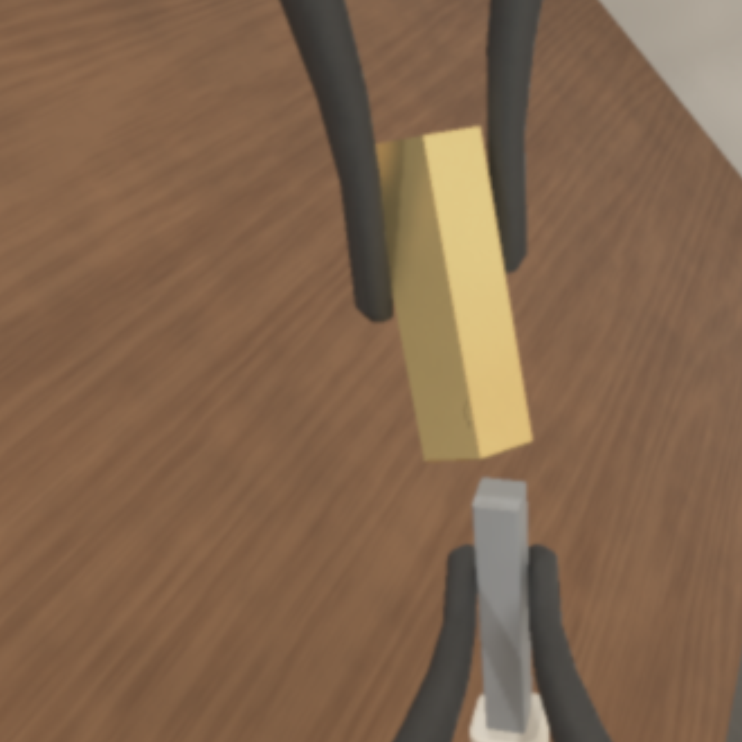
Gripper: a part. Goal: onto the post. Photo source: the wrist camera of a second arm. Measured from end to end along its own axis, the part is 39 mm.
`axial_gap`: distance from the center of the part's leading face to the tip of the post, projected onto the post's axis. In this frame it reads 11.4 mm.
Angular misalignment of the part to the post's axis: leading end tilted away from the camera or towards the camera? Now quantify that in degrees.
Towards, 23 degrees
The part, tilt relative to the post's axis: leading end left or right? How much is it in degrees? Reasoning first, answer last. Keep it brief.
Leading end at (476, 445)
30 mm back along its center line: (434, 208)
If it were straight, that would be at (464, 232)
The difference has a component of 30.9 px left
At about 8.57 px/mm, that's 30.9 / 8.57 = 3.6 mm
Its back end leans asin(3.6 / 30) = 7° that way, so its leading end points right
=> Right, 7 degrees
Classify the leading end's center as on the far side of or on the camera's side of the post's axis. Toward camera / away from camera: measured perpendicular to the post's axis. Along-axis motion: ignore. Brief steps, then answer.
Leading end at (476, 445), post at (499, 494)
Gap along the axis ≈ 11.4 mm
Pushed straight on, it lands at (480, 513)
Its miss has a component of 18.1 px towards the camera
Scale that way ≈ 4.79 px/mm
Offset = 18.1 / 4.79 = 3.8 mm
=> Camera's side
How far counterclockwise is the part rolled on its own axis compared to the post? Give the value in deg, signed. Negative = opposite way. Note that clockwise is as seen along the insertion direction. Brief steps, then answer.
Across its leading end, its midline runs from (424, 455) to (529, 435)
Matched to the post, that would run from (426, 450) to (528, 440)
So it's rolled about 19° counterclockwise
=> 19
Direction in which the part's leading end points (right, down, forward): [0.17, 0.96, 0.24]
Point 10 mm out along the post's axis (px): (496, 435)
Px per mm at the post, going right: 7.4
